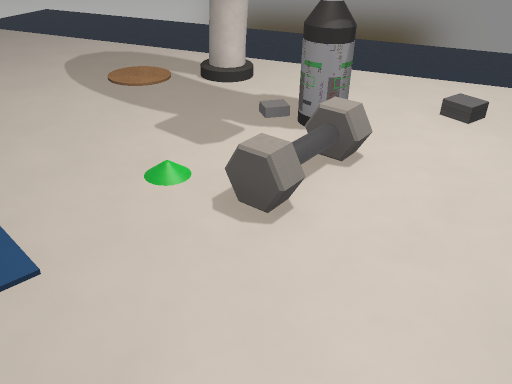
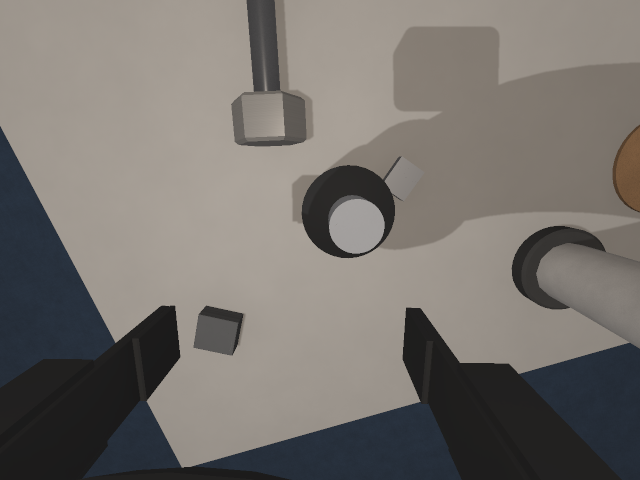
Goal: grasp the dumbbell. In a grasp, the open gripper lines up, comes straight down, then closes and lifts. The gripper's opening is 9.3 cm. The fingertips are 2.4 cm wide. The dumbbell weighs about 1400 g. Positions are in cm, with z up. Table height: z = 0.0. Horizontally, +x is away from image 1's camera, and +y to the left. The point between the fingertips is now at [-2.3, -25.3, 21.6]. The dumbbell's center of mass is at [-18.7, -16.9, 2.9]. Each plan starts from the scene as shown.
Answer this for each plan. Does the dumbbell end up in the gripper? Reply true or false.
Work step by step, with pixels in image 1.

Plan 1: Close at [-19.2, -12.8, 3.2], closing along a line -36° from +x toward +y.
Open fingertips: [236, 163] and [290, 133]
Their height above the table: 3.2 cm
Way in: a finger hits the dumbbell at [245, 140].
Answer: false

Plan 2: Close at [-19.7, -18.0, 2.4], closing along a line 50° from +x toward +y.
Open fingertips: [279, 144] and [356, 171]
Their height above the table: 2.4 cm
Way in: clear.
The fingers overlap it by 1.7 cm from their tips.
Width at the pads: 2.4 cm
Once gripped, the pads press on it head-on.
Weight: about 1400 g
Center of mass: [305, 148], 0.1 cm horizontally from the middle of where it's gripped
The pads can hold that.
Answer: true

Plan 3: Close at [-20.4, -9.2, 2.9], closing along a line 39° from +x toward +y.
Open fingertips: [203, 139] and [259, 171]
Their height above the table: 2.9 cm
Way in: a finger hits the dumbbell at [270, 139].
Answer: false

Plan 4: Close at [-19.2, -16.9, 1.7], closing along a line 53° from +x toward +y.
Open fingertips: [268, 148] and [345, 174]
Their height above the table: 1.7 cm
Way in: clear.
The fingers overlap it by 2.4 cm from their tips.
Width at the pads: 2.3 cm
Once gripped, the pads press on it head-on.
Weight: about 1400 g
Center of mass: [305, 148], 0.3 cm horizontally from the middle of where it's gripped
The pads can hold that.
Answer: true

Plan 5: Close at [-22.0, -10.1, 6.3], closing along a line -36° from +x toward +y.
Open fingertips: [204, 144] and [266, 114]
Their height above the table: 6.3 cm
Way in: clear.
Between the pads: nothing. They close 1.2 cm short of it.
Answer: false

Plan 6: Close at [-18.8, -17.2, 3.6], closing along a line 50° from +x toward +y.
Open fingertips: [272, 130] and [348, 156]
Their height above the table: 3.6 cm
Way in: clear.
The fingers overlap it by 0.6 cm from their tips.
They meet a corner or a slope.
That's too steep for friction to hold.
Answer: false
